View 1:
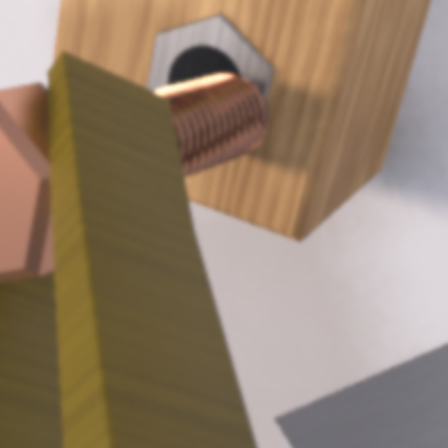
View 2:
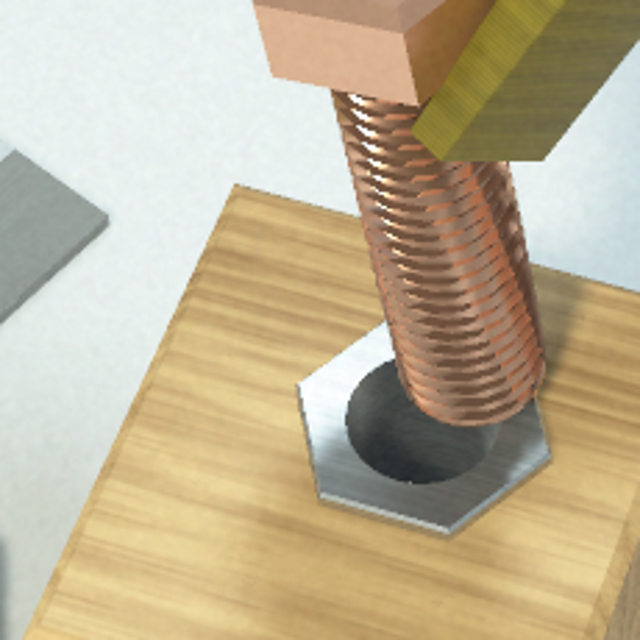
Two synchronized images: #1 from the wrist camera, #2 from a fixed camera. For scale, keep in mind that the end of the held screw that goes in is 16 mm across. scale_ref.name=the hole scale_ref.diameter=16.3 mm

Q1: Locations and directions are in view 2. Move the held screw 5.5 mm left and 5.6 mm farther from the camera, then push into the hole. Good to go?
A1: Not yet. That move goes the wrong way. Tilt the held screw's tail end 6 deg right, pivoting on its tip. Shift the held screw 5.5 mm left and 5.6 mm closer to the camera. Then guide it straight in.
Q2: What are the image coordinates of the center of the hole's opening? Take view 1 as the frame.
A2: (204, 87)
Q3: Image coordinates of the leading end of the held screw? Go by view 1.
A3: (232, 116)
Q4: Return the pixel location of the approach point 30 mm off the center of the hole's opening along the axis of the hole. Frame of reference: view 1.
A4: (127, 127)
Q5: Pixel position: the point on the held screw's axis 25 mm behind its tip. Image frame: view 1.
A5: (166, 135)
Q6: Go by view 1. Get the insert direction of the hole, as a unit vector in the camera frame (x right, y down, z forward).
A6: [0.53, -0.37, 0.76]
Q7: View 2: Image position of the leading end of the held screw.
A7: (474, 367)
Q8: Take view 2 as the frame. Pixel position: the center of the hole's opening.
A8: (422, 417)
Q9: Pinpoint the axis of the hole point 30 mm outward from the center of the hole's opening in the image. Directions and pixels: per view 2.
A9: (416, 249)
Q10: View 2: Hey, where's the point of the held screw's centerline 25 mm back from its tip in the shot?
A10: (444, 233)
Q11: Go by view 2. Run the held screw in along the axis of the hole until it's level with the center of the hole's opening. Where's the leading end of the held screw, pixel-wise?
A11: (474, 372)
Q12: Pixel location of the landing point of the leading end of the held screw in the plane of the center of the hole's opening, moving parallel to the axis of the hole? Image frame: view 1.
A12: (234, 114)
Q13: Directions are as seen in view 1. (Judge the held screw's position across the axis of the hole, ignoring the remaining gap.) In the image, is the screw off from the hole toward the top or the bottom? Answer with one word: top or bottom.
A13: bottom
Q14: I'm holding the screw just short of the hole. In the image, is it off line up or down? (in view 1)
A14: down
